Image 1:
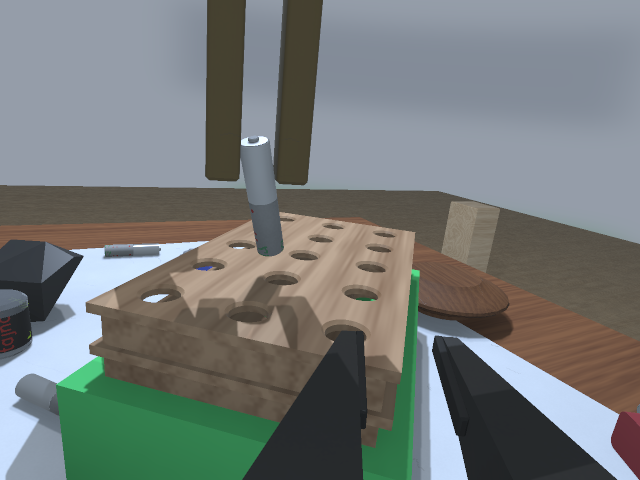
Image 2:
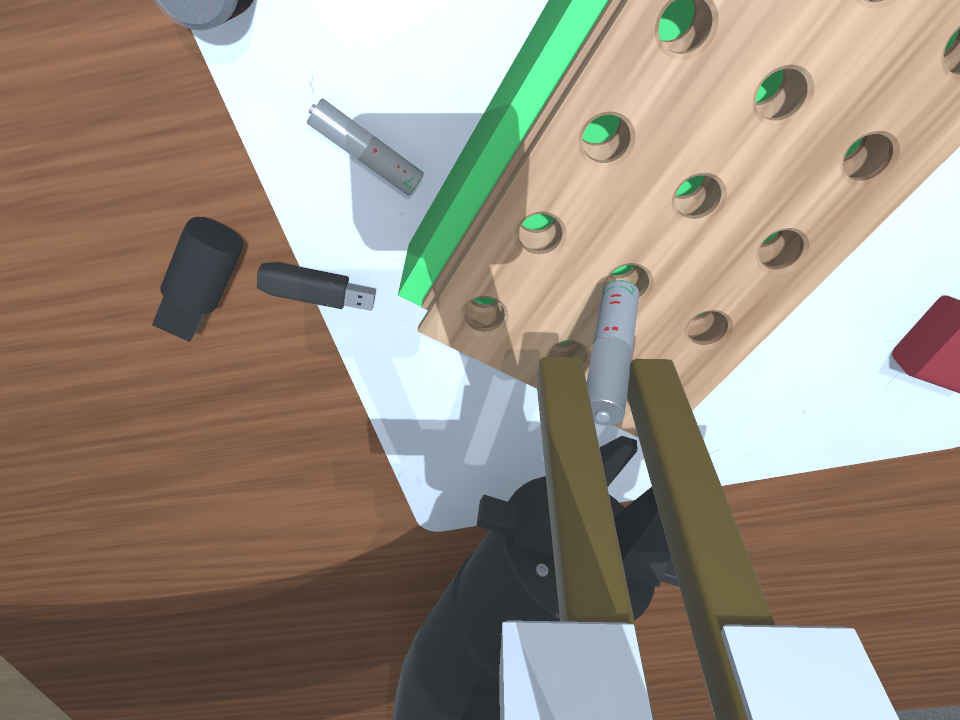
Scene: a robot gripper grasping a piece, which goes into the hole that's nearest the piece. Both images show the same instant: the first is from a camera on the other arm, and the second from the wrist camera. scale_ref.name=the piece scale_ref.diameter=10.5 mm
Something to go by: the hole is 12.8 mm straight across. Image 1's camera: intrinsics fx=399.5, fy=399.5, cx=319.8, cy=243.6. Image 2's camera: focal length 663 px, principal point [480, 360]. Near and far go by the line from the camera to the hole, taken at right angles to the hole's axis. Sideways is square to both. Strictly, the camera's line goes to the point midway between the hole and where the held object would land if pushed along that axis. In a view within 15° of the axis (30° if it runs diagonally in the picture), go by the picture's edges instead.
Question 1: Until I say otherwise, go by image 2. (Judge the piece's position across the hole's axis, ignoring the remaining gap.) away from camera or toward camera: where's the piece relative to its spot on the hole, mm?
toward camera, 5.1 mm

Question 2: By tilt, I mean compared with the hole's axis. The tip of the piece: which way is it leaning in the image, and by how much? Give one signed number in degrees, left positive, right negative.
-18°

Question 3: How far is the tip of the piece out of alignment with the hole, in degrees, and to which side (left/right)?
18 degrees, right

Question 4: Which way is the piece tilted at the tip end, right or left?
Right

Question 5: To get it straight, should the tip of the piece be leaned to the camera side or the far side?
Lean it 8° to the far side.

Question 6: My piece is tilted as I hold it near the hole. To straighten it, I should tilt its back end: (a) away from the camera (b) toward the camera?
b

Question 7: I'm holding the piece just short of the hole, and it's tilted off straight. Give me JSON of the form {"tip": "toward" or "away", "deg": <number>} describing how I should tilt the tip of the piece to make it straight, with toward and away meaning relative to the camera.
{"tip": "away", "deg": 8}

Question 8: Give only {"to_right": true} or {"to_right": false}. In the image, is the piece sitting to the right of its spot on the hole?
{"to_right": false}

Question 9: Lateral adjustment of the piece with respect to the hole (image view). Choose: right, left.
Right

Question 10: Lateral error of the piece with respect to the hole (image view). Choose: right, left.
Left
